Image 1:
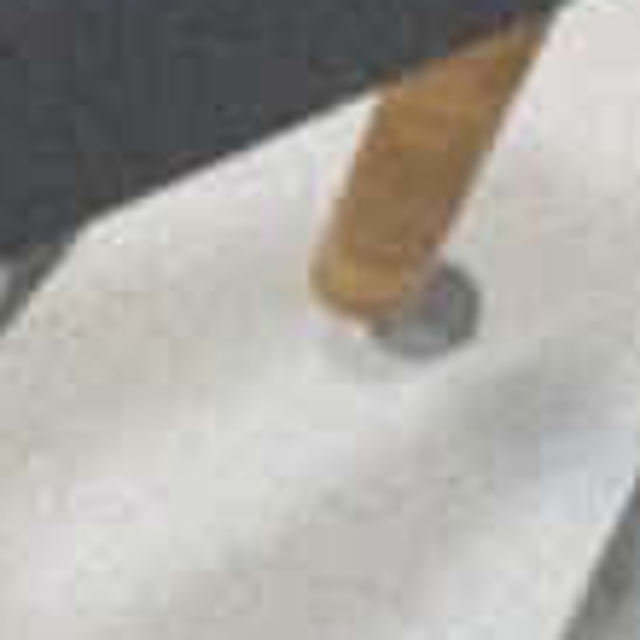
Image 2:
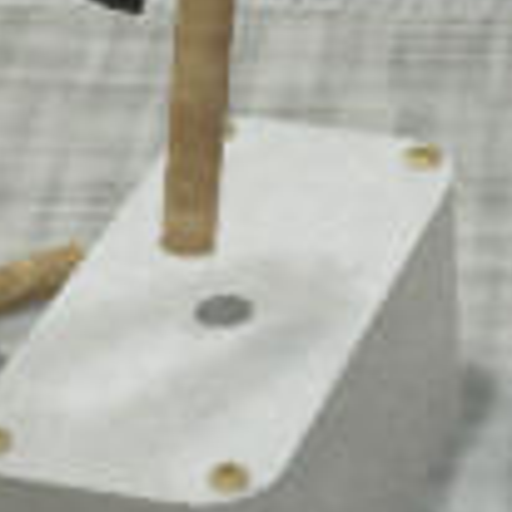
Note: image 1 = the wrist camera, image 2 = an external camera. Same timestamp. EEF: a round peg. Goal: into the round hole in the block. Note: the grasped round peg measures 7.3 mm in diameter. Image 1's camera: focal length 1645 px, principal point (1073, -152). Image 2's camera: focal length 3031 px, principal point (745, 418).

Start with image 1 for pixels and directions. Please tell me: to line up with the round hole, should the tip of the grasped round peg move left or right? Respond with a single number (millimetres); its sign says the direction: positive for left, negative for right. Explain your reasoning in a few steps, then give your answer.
Tip at (368, 272), round hole at (425, 308)
Gap along the axis ≈ 12.0 mm
Pushed straight in, it lands at (362, 334)
Its miss has a component of 59.0 px left
Scale that way ≈ 14.77 px/mm
Offset = 59.0 / 14.77 = 4.0 mm
=> -4.0
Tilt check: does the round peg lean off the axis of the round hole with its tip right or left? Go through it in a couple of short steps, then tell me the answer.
Tip at (368, 272)
20 mm back along its center line: (440, 112)
If it were straight, that would be at (380, 142)
The difference has a component of 54.8 px right
At about 18.4 px/mm, that's 54.8 / 18.4 = 3.0 mm
Its upper end leans asin(3.0 / 20) = 9° that way, so its tip points left
=> left
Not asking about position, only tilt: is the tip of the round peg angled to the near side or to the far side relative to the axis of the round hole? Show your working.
Tip at (368, 272)
20 mm back along its center line: (440, 112)
If it were straight, that would be at (380, 142)
The difference has a component of 36.2 px to the far side
At about 15.81 px/mm, that's 36.2 / 15.81 = 2.3 mm
Its upper end leans asin(2.3 / 20) = 7° that way, so its tip points to the near side
=> near side
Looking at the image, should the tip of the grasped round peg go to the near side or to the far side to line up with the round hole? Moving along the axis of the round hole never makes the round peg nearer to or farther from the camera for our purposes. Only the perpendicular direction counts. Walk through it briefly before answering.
Image 1: tip at (368, 272), round hole at (425, 308)
Image 2: tip at (188, 246), round hole at (224, 311)
Let g be the gap along the axis, d the offset away from image 1's camera, and s the offset to the right in image 1
s ≈ -4.0 mm
In image 1 it looks 2.0 mm out along the axis: 0.35 g + 0.94 d + 0.04 s = 2.0
In image 2 it looks 8.8 mm out along the axis: 0.84 g + 0.55 d + 0.01 s = 8.8
Solving: g = 11.9 mm, d = -2.1 mm
=> far side
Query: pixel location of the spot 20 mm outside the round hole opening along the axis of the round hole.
(444, 197)
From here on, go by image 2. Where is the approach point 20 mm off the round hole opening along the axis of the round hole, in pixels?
(213, 184)
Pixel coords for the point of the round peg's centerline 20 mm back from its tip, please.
(198, 106)
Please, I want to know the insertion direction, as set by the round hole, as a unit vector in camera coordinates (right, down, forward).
[-0.03, 0.81, 0.58]
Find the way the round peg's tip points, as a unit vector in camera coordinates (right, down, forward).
[-0.15, 0.88, 0.45]
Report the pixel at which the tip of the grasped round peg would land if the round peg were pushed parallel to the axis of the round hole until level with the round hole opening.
(195, 322)
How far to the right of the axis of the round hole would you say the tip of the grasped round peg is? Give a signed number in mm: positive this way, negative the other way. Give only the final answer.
-4.0
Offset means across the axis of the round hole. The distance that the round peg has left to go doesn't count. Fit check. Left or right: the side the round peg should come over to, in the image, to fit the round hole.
Right
